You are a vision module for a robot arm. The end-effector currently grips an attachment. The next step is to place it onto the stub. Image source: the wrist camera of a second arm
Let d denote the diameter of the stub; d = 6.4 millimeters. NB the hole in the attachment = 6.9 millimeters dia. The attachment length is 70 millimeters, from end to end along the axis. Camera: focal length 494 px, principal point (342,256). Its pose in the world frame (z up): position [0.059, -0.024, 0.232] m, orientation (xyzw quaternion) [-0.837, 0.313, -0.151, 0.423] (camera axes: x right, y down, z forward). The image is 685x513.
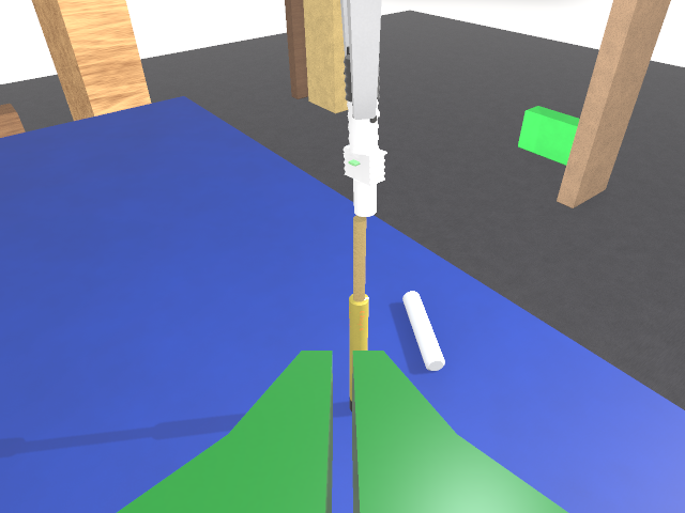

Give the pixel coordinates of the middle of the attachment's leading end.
(365,212)

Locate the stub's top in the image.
(359,218)

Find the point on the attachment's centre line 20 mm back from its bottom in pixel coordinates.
(364,173)

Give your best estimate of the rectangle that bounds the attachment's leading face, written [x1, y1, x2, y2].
[354, 206, 376, 217]

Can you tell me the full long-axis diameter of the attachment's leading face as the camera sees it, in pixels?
22 px

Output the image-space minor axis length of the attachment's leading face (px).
11 px

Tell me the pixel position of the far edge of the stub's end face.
(359,214)

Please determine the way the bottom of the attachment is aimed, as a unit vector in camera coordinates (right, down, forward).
[0.05, 0.83, 0.56]

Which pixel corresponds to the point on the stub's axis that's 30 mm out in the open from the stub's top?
(360,160)

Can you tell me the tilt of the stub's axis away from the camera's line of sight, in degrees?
57.7°

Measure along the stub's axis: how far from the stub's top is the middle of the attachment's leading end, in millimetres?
3 mm

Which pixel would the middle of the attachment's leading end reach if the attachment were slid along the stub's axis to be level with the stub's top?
(365,217)

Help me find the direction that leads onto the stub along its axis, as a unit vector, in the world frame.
[0.00, 0.00, -1.00]

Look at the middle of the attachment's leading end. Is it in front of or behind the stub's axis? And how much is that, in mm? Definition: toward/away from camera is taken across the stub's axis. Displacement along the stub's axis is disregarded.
Behind, 1 mm

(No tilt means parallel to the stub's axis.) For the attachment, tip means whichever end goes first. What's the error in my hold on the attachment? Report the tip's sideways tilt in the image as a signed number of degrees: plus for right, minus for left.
2.1°

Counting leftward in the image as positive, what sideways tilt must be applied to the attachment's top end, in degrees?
-2.1°

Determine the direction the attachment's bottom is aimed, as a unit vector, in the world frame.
[0.00, -0.06, -1.00]
